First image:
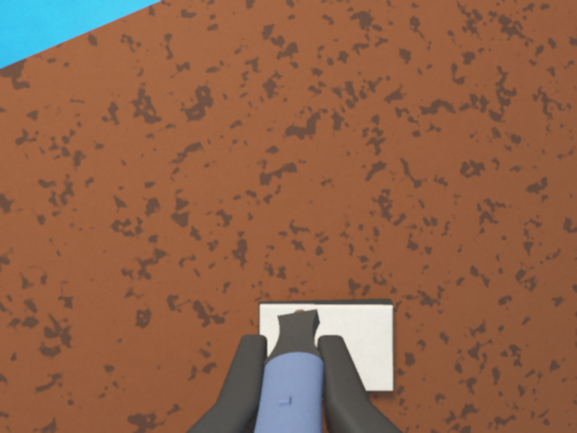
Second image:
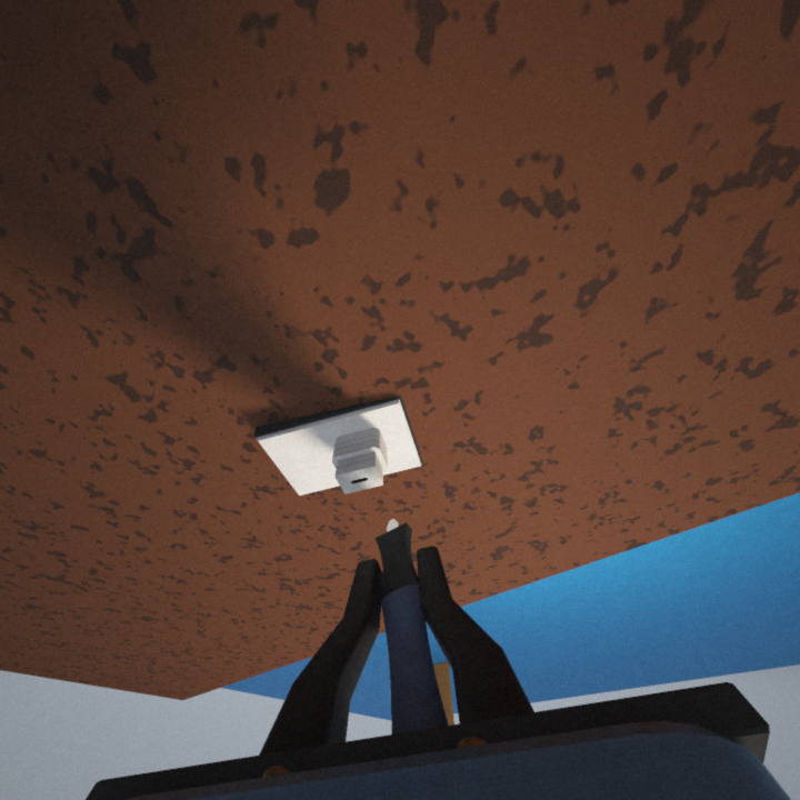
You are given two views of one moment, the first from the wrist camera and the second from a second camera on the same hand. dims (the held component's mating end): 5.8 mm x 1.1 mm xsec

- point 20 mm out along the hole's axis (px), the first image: [317, 431]
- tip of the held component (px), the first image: [299, 309]

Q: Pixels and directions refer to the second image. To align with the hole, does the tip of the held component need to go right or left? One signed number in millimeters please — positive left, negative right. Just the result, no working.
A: 12.7
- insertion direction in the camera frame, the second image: [-0.07, -0.56, 0.83]

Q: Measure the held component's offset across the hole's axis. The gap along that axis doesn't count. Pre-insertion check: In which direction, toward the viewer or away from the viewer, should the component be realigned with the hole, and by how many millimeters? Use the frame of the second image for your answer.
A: Toward the viewer, 24.9 mm

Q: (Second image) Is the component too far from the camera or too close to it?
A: Too far from the camera, by 24.9 mm.

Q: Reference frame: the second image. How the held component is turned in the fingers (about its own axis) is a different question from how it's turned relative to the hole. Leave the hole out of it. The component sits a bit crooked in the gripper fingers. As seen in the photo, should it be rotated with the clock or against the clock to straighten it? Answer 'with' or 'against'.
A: with

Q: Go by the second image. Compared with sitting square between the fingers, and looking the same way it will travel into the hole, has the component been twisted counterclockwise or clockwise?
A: counterclockwise
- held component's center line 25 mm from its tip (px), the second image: [399, 578]
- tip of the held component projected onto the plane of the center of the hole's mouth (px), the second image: [391, 519]
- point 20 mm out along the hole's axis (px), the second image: [356, 530]

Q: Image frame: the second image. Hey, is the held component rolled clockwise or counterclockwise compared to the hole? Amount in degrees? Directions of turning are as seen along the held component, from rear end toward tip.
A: counterclockwise, 13 degrees

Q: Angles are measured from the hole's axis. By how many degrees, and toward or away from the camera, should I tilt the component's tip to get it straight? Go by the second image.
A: 8 degrees, toward the camera.
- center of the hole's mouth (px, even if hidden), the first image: [310, 384]
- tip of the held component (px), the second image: [391, 520]
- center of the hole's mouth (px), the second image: [359, 480]
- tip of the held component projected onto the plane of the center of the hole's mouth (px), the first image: [299, 309]

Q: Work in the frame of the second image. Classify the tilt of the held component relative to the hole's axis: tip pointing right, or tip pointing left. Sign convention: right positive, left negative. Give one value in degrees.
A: -3

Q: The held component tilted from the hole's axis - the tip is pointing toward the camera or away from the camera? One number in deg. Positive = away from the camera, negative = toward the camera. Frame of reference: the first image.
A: -6
